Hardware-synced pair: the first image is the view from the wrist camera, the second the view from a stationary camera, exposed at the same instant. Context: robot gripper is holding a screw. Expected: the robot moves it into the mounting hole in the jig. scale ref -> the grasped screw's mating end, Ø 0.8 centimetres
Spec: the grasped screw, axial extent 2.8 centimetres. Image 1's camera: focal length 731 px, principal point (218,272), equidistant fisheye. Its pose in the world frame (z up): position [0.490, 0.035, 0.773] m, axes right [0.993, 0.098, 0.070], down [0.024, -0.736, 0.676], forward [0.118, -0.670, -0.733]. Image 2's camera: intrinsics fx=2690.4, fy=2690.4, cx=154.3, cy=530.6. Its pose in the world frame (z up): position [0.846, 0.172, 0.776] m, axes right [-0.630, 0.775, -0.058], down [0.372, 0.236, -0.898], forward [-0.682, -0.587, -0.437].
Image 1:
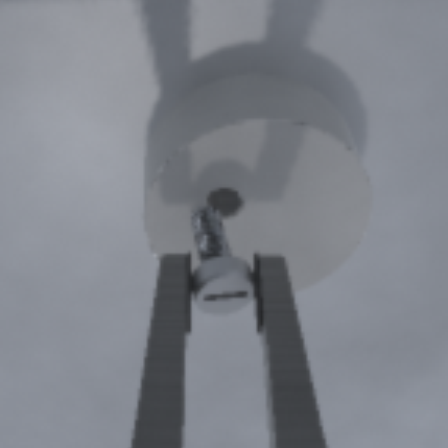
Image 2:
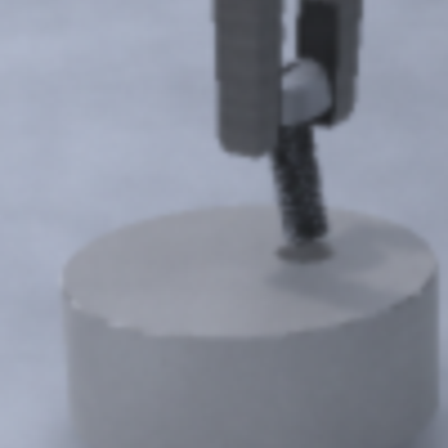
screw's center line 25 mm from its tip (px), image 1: (223,286)
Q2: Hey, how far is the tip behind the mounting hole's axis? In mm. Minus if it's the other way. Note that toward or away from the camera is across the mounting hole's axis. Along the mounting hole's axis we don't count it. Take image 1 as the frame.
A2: +2.6
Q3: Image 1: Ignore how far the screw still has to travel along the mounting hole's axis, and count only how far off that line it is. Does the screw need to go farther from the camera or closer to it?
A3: Closer to the camera, by 2.6 mm.
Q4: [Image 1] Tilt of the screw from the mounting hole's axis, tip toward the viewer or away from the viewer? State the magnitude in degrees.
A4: toward, 5°
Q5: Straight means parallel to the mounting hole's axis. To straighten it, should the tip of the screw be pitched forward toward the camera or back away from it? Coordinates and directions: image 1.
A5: The tip should be pitched back away from the camera.
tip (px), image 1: (204,216)
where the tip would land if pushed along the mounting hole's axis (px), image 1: (204,213)
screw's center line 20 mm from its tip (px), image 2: (286,121)
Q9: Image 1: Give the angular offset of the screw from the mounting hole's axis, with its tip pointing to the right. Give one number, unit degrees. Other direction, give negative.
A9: -6
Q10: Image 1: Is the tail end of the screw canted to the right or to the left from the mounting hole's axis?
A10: right
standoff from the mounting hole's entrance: 1.1 mm
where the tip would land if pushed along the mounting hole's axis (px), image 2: (306,239)
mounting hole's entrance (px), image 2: (306,252)
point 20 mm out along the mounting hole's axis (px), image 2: (302,134)
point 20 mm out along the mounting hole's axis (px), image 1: (230,254)
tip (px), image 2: (306,233)
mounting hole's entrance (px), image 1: (224,203)
